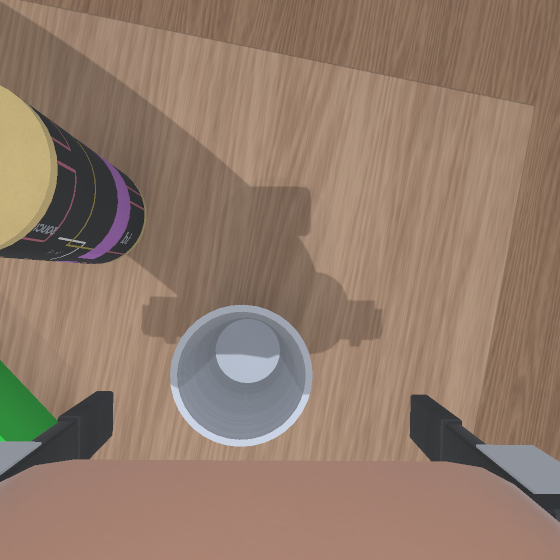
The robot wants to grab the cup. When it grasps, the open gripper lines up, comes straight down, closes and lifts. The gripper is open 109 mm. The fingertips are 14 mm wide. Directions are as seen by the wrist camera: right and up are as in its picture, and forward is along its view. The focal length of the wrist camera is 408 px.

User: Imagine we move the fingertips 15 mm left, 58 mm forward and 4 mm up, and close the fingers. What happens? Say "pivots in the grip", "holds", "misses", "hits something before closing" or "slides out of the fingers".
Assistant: holds
